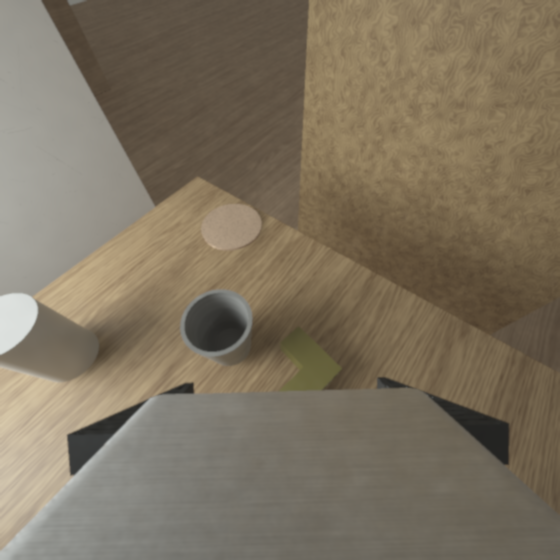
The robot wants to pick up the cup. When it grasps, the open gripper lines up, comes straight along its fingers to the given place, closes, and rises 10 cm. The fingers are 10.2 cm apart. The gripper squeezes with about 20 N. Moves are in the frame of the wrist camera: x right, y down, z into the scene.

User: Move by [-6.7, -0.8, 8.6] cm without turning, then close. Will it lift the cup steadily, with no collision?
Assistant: Yes

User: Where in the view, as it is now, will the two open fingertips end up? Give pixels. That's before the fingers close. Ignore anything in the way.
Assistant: [149, 341] and [265, 337]
